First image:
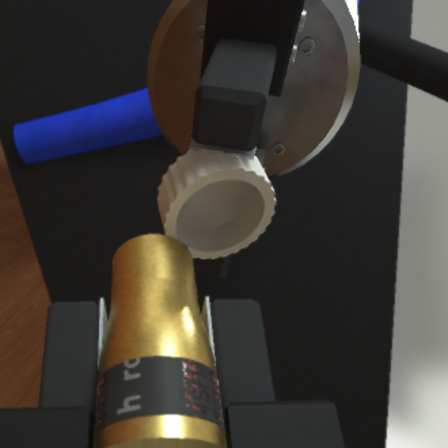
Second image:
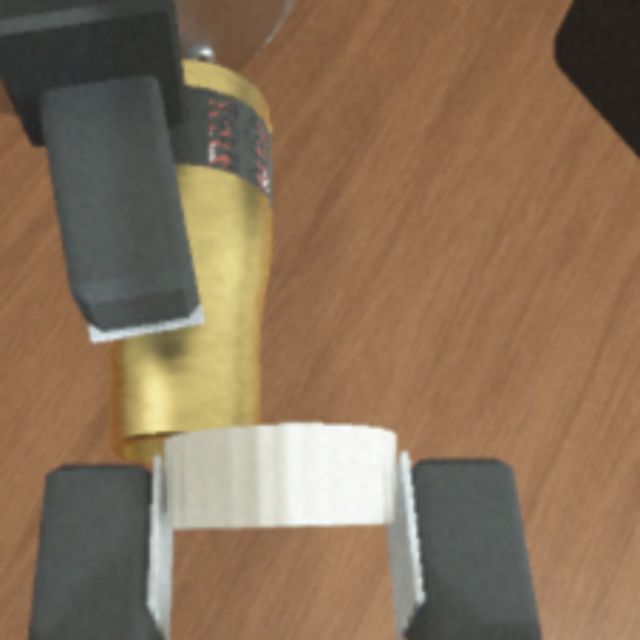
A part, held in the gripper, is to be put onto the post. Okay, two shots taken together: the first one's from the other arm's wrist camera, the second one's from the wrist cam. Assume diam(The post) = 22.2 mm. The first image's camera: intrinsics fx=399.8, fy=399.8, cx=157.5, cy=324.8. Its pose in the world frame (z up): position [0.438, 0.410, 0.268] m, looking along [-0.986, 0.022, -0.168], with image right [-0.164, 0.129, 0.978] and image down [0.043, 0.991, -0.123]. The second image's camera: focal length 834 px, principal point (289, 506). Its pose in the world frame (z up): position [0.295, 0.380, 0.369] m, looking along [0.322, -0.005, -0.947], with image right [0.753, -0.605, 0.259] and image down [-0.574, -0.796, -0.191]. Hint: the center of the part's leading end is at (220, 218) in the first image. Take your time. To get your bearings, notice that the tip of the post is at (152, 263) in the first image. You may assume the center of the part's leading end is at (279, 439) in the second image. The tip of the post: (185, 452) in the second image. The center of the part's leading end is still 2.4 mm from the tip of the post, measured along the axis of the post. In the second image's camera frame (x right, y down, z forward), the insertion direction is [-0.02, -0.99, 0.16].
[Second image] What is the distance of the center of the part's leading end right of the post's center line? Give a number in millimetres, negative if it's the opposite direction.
12.8
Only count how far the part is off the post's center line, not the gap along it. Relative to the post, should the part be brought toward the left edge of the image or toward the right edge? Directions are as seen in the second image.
It should be brought toward the left edge.
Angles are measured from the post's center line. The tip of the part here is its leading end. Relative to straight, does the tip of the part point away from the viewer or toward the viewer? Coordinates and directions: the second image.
toward
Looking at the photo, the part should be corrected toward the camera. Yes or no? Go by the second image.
No
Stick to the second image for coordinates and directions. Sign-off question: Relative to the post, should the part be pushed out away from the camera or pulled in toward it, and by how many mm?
Out away from the camera, 17.6 mm
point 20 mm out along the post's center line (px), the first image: (151, 216)
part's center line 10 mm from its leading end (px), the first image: (210, 194)
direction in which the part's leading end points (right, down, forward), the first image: [0.16, 0.81, -0.56]
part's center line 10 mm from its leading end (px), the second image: (281, 517)
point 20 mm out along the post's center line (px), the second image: (186, 588)
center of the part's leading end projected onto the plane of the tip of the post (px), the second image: (279, 421)
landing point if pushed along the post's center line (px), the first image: (221, 225)
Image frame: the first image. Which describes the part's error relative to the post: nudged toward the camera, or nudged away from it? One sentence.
It's nudged toward the camera.
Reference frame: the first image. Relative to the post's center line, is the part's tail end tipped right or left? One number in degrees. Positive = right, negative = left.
-7
